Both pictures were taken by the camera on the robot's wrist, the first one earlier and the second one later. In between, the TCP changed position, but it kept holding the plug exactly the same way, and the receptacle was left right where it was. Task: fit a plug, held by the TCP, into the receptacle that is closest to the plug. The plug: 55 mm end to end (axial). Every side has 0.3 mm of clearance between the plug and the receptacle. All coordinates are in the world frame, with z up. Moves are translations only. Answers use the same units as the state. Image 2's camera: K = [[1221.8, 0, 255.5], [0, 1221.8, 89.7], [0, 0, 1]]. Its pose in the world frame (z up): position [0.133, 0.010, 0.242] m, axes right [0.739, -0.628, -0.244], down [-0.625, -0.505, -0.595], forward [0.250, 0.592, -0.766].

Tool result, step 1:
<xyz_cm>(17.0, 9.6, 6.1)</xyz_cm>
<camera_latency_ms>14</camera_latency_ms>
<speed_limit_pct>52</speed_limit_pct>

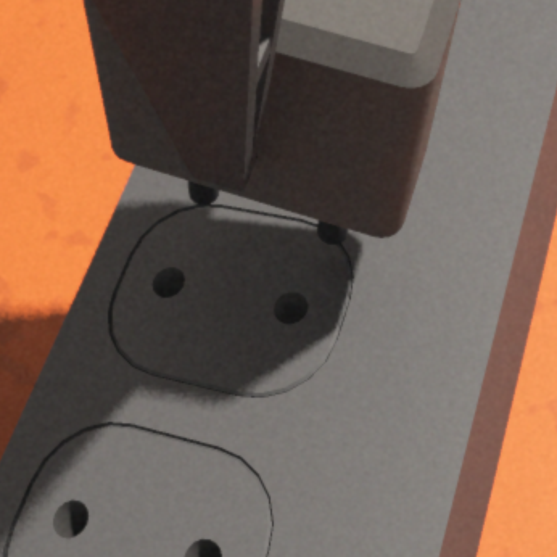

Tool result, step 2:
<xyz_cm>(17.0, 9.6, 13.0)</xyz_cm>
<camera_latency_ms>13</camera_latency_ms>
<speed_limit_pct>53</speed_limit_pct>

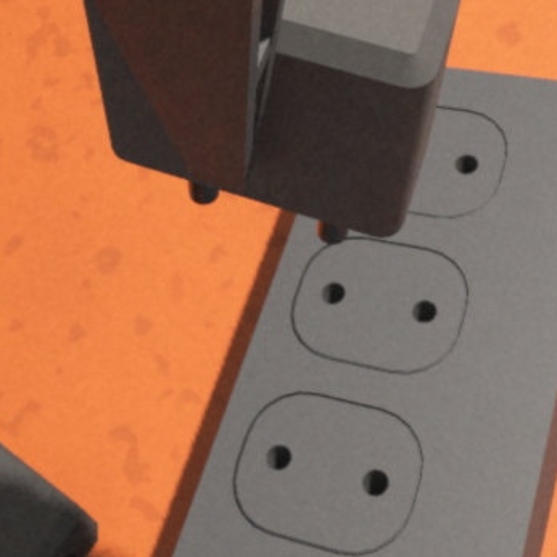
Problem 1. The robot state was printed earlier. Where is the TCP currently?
(17.0, 9.6, 13.0)
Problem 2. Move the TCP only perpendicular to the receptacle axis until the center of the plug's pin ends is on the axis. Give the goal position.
(15.9, 9.4, 13.0)
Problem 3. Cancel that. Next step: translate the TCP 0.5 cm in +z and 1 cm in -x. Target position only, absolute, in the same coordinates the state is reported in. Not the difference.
(16.0, 9.6, 13.5)
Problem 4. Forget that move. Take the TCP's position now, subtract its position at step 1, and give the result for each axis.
(0.0, 0.0, 6.9)
